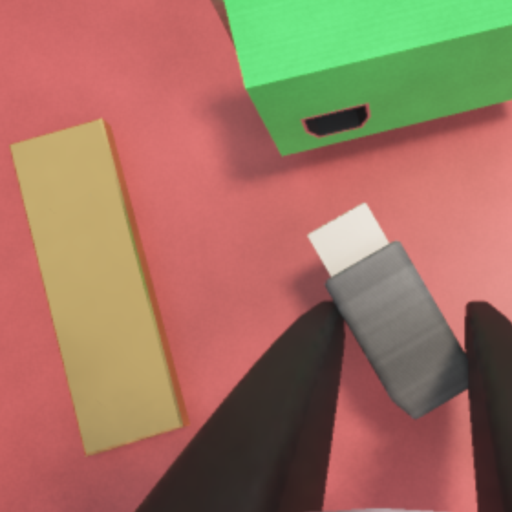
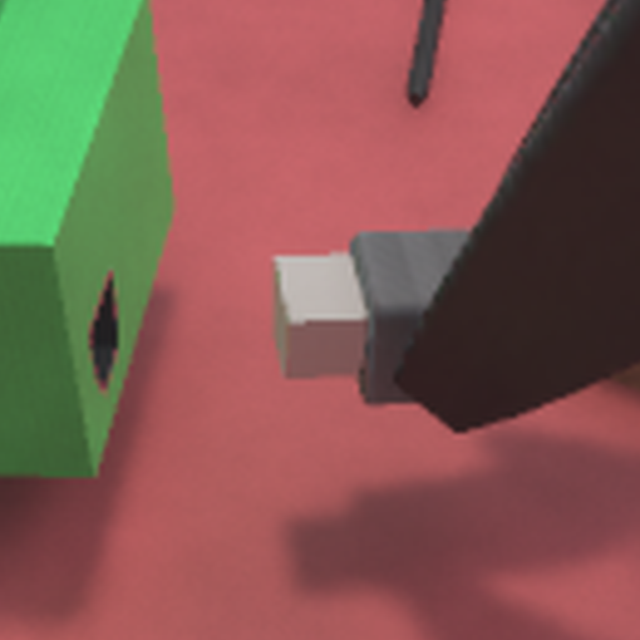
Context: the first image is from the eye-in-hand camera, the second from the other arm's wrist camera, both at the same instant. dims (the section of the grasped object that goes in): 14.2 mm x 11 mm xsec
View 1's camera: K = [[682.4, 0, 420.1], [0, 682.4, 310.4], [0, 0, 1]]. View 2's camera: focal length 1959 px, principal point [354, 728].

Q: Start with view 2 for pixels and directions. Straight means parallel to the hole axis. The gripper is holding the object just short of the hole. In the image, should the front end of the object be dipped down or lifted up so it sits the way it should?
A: up

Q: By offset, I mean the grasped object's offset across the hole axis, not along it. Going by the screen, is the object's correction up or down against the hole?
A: The correction is down on the screen.

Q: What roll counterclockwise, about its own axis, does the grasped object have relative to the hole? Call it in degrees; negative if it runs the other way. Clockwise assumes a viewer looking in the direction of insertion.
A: 0

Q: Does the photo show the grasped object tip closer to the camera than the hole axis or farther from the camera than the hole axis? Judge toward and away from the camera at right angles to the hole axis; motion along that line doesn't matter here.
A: Closer

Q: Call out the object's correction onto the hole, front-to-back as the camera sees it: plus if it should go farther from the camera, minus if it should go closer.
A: +9 mm

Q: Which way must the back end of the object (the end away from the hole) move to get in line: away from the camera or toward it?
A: Toward it

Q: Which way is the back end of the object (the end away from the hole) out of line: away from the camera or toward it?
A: Away from the camera
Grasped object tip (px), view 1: [337, 222]
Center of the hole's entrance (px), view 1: [337, 122]
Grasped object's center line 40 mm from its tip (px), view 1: [428, 378]
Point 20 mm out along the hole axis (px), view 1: [358, 201]
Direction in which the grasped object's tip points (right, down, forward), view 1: [-0.50, -0.86, 0.00]
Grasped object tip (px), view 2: [279, 323]
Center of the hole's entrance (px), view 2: [105, 336]
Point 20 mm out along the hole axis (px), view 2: [246, 342]
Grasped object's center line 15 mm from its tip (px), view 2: [389, 318]
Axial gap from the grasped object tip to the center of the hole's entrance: 26 mm
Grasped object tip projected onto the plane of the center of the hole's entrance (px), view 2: [90, 315]
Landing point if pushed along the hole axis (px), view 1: [310, 114]
